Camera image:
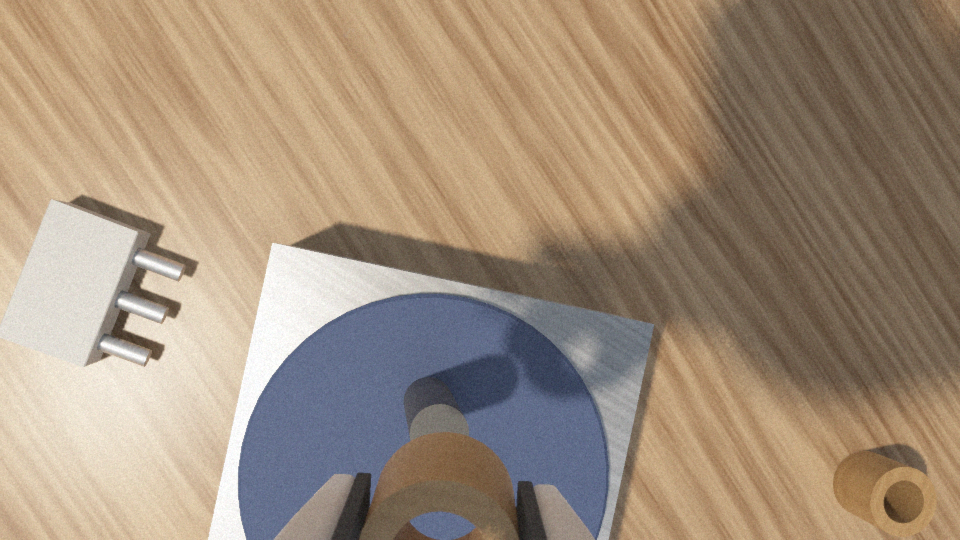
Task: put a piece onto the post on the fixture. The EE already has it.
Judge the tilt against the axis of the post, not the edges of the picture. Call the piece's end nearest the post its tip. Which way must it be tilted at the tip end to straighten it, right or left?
left

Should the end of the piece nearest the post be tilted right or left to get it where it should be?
left

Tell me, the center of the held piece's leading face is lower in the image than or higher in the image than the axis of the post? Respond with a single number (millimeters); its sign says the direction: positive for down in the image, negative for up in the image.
0.4

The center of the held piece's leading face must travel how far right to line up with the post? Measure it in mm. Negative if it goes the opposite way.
2.3

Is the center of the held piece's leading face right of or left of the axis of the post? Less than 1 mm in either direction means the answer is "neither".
Left

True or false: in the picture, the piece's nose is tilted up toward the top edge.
True
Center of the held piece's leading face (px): (445, 499)
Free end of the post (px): (439, 433)
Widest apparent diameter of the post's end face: 60 px
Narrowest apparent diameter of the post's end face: 58 px
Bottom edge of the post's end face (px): (439, 463)
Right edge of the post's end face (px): (469, 433)
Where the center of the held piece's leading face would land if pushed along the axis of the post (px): (427, 436)
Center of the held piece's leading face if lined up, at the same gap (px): (461, 495)
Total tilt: 8°
